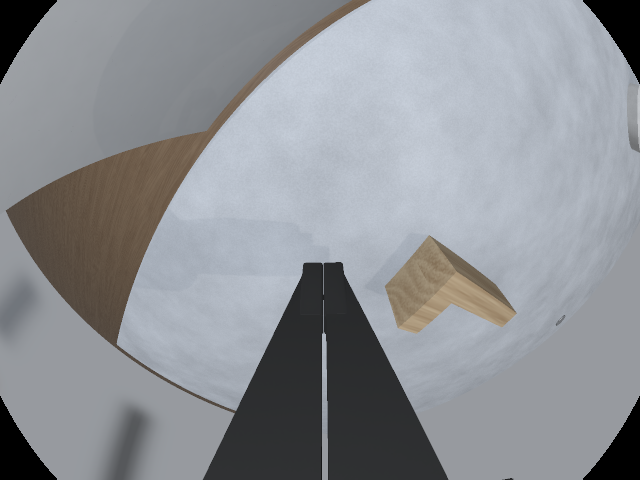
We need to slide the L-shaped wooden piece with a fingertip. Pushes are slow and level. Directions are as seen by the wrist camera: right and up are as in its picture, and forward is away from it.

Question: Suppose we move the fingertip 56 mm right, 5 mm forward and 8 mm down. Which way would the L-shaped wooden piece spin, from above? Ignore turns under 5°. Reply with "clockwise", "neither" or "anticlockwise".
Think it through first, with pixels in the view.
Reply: The push goes from (323, 272) to (422, 283).
In the view, it goes mostly right.
The center of mass is at (462, 289).
The push's line passes through the center of mass.
Pushing right, through the center of mass, slides it with almost no turn.
Answer: neither

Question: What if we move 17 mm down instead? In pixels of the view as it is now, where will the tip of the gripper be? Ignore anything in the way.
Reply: (323, 306)

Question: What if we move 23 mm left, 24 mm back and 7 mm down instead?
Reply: (265, 297)
